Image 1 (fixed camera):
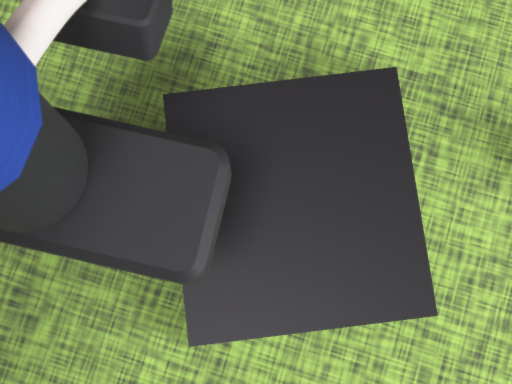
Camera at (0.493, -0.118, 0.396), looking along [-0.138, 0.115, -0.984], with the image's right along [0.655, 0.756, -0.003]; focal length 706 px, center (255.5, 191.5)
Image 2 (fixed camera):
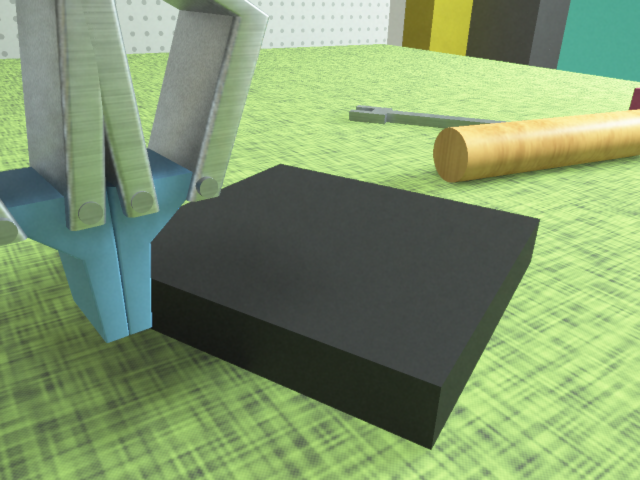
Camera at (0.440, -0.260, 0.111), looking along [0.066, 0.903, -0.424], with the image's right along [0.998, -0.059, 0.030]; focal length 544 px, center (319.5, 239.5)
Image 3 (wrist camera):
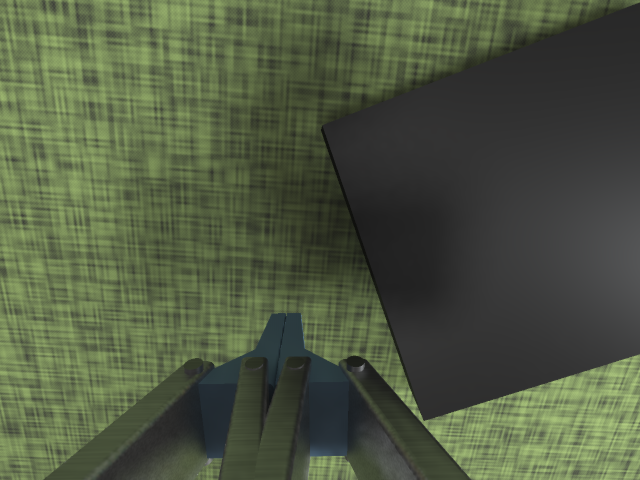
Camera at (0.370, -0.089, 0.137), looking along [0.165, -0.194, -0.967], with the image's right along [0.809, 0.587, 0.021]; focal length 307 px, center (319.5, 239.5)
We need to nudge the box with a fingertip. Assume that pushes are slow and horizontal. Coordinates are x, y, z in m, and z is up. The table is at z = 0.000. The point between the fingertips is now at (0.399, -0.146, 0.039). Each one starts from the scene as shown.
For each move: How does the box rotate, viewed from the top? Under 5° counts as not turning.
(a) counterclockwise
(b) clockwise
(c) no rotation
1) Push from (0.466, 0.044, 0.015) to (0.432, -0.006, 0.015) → a
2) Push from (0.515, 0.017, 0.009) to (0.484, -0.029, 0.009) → c
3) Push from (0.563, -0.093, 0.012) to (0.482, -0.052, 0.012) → a
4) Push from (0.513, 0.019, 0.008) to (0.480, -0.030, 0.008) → c
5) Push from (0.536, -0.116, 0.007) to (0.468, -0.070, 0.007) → c
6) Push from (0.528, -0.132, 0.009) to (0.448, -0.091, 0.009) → b
